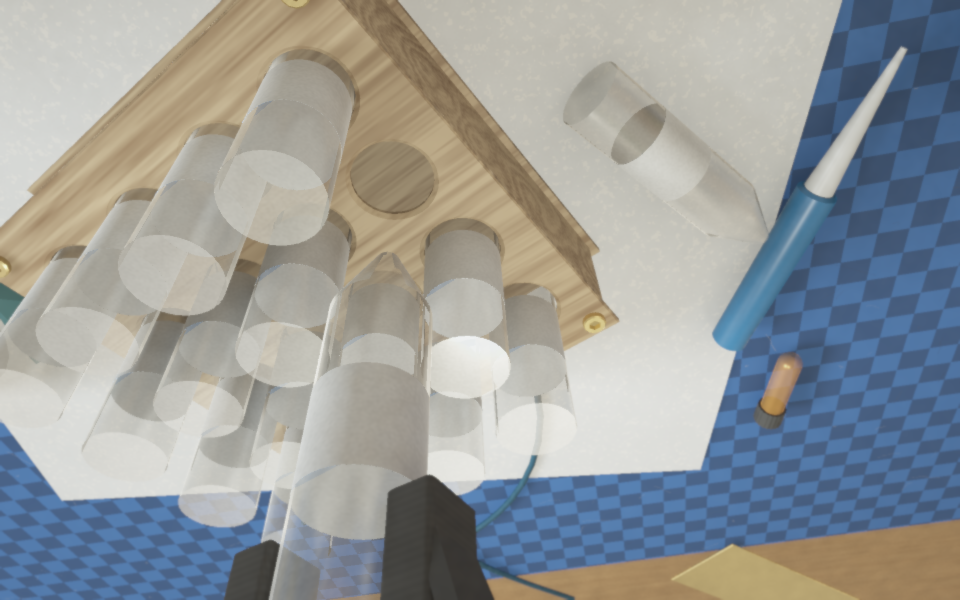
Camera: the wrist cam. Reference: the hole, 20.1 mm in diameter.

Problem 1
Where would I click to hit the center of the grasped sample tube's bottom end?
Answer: (388, 261)
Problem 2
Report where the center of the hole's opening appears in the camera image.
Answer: (392, 181)
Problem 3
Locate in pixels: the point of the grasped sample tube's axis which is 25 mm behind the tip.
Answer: (377, 347)
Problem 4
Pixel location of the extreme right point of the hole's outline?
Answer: (433, 186)
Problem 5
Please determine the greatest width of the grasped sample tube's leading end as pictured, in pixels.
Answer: 24 px
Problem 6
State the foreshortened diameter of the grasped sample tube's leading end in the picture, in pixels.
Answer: 18 px
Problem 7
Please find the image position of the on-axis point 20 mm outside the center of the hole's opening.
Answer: (386, 229)
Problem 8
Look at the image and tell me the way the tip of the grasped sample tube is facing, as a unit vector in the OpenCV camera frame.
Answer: [-0.03, -0.66, 0.75]
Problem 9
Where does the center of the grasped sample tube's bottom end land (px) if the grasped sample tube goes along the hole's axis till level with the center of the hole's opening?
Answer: (396, 182)
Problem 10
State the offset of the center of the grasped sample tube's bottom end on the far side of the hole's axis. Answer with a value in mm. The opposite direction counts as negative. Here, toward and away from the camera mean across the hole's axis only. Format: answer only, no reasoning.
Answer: +0.1
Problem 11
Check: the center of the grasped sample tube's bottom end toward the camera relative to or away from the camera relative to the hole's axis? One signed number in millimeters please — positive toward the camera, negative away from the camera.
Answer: -0.1
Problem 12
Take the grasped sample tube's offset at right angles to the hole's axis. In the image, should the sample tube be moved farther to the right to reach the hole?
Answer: No
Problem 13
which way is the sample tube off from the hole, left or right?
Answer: right
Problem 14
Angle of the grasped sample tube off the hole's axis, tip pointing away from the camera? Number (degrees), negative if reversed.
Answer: -1
